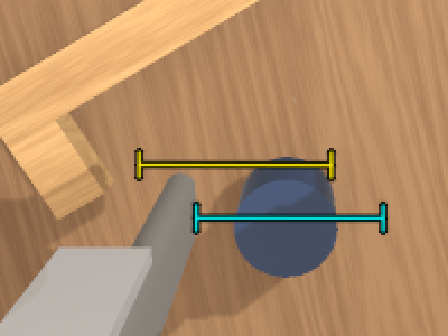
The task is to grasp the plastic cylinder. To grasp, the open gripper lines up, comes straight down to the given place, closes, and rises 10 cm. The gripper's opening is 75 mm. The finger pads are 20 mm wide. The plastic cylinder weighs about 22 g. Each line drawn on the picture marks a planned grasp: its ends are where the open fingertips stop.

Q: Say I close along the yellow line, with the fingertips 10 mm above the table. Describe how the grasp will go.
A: A finger catches its edge, and pushes it aside.
